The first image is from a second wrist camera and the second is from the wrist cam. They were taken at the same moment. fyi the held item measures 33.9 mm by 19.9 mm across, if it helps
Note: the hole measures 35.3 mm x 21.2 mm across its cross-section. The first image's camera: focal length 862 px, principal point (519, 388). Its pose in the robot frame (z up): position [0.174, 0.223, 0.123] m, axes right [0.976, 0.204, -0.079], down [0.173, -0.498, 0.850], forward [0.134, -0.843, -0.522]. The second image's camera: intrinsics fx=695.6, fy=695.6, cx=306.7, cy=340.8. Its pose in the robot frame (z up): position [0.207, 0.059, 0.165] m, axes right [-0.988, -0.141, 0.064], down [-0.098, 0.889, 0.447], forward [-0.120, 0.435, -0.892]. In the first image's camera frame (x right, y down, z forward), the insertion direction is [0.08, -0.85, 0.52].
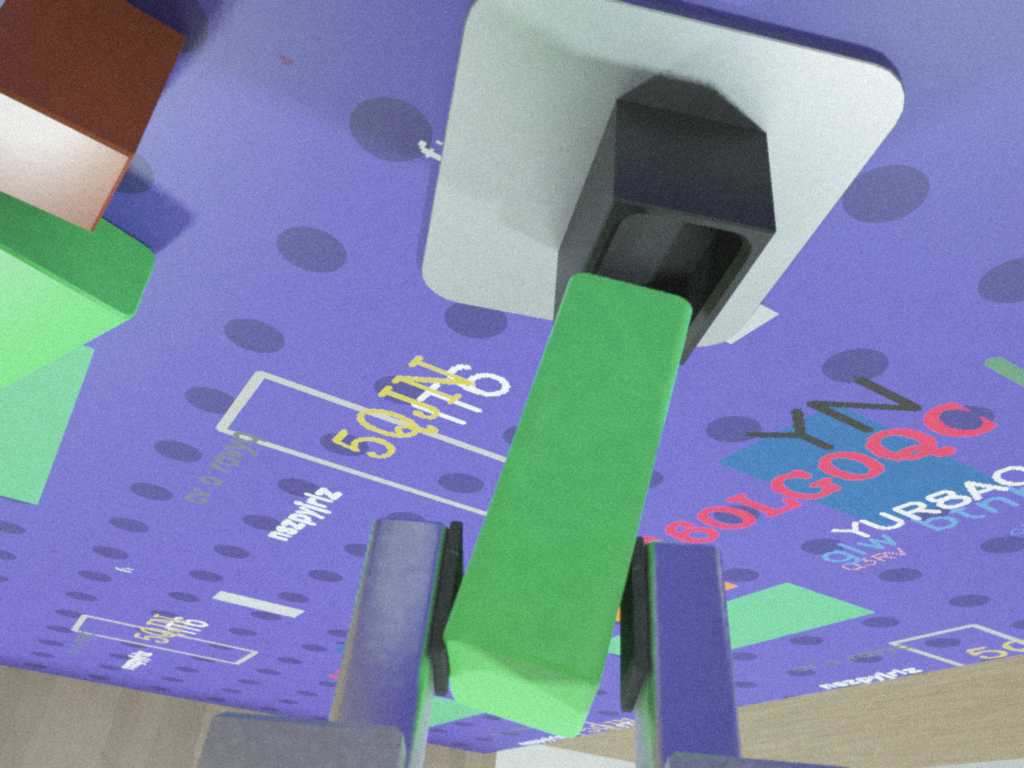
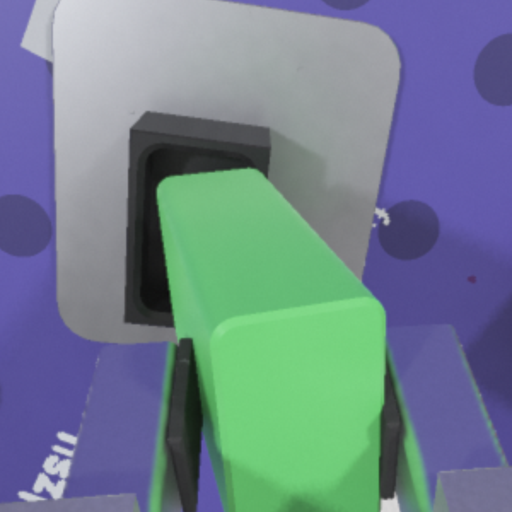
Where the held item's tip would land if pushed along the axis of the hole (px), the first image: (620, 290)
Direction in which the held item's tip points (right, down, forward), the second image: [-0.28, -0.45, 0.85]
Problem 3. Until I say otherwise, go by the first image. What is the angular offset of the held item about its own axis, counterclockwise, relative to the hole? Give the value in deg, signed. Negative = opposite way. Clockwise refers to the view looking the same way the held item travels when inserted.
+10.4
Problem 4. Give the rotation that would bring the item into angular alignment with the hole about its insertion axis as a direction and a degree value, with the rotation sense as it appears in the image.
clockwise 10.4 deg
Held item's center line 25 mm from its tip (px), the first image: (582, 468)
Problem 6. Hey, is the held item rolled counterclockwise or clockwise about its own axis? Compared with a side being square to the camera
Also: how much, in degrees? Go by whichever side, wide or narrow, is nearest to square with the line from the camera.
2.6° counterclockwise
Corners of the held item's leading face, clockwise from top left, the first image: (575, 270), (690, 298), (656, 409), (561, 383)
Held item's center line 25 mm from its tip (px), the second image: (245, 313)
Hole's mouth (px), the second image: (193, 240)
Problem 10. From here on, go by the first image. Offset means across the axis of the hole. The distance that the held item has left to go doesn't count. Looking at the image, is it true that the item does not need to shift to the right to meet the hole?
No
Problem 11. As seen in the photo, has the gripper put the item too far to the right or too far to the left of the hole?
It has put it too far to the left.
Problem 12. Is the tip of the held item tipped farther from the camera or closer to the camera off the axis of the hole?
Farther
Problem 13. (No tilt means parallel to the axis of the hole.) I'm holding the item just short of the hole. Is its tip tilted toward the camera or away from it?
Away from the camera.
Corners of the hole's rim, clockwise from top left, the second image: (144, 147), (253, 161), (236, 322), (138, 312)
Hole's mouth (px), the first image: (652, 293)
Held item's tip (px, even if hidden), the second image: (218, 259)
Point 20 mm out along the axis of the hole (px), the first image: (652, 388)
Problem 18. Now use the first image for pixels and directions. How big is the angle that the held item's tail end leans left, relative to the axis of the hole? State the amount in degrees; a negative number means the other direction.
+12.1
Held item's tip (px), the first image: (619, 345)
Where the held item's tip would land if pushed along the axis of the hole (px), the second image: (221, 239)
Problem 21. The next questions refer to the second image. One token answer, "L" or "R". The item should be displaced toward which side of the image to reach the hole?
L
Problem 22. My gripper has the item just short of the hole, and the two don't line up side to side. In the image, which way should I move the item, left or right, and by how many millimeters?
Left, 5.6 mm
